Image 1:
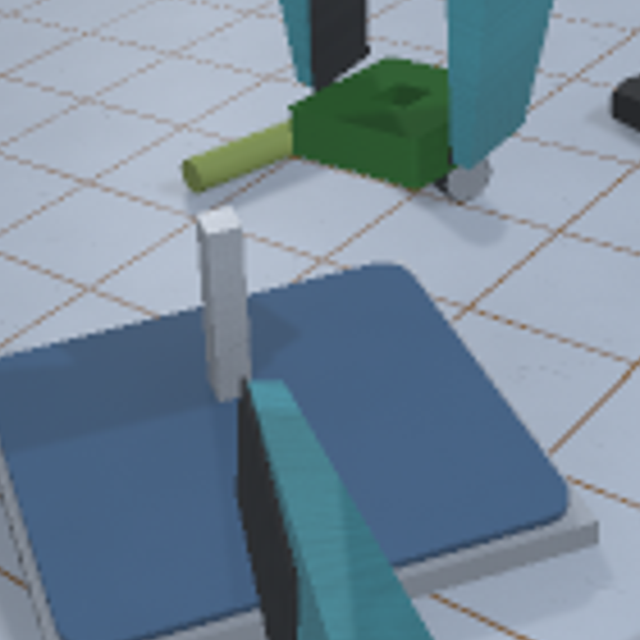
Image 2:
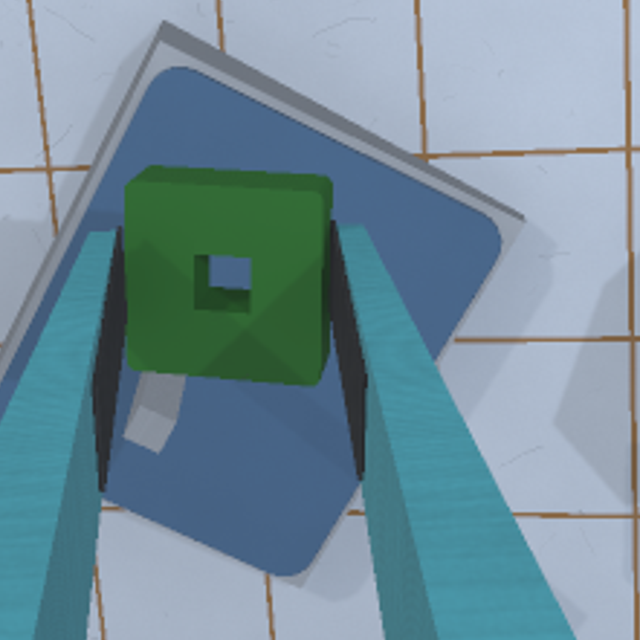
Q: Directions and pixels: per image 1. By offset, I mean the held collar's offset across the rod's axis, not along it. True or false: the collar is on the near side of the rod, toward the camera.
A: False
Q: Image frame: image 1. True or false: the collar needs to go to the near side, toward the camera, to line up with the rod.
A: True
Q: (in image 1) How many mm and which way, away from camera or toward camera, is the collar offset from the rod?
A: 15.3 mm away from the camera.
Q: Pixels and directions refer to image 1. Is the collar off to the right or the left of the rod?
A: It's off to the right.
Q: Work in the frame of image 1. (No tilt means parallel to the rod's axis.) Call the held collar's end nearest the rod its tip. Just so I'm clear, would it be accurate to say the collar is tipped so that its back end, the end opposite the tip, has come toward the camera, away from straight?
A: No
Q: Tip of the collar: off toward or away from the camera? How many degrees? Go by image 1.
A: Toward, 10°
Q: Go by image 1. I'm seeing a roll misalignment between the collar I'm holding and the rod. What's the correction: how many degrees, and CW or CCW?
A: 27° CW
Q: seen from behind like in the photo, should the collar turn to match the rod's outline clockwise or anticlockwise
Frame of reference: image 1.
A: clockwise
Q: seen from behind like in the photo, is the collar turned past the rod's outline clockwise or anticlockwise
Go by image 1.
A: anticlockwise
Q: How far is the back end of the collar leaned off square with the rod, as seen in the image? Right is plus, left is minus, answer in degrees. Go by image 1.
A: -4°
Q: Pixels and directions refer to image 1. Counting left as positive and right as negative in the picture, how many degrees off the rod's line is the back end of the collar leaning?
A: 4°
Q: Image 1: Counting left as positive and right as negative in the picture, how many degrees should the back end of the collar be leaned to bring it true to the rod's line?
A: -4°
